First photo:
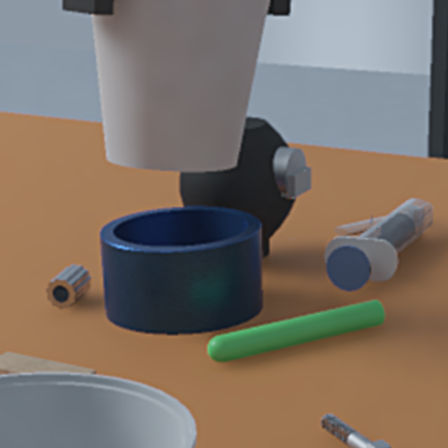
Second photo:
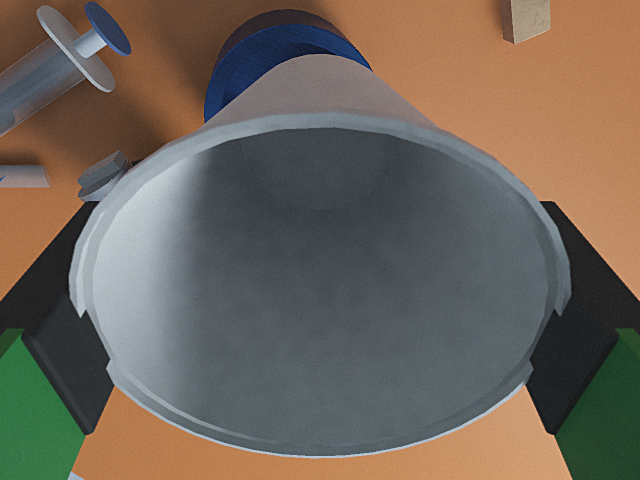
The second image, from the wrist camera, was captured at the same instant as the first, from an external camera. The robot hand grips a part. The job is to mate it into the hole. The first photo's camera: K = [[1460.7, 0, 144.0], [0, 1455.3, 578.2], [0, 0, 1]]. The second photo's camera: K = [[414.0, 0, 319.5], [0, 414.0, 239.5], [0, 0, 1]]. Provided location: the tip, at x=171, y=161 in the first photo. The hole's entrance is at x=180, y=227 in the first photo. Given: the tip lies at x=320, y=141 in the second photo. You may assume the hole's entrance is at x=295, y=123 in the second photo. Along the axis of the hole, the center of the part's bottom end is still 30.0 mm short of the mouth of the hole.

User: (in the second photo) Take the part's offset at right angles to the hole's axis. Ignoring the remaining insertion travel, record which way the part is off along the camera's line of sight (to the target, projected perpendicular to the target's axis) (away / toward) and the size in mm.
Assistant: Toward, 3 mm

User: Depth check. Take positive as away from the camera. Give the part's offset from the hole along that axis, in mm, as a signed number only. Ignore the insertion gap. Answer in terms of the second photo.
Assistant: -3

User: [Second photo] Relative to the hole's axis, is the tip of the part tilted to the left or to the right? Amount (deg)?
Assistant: 7° right
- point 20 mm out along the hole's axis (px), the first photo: x=178, y=180
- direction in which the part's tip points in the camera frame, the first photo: [-0.04, 0.91, 0.41]
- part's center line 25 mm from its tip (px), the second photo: x=320, y=178
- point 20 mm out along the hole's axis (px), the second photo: x=300, y=143
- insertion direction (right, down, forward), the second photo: [-0.13, -0.59, 0.80]
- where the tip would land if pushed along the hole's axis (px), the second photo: x=310, y=110
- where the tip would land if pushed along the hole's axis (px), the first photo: x=175, y=232

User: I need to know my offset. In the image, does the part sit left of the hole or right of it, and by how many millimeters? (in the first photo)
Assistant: Left of it, 2 mm

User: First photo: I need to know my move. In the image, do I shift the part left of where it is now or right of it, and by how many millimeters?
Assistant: Right of it, 2 mm
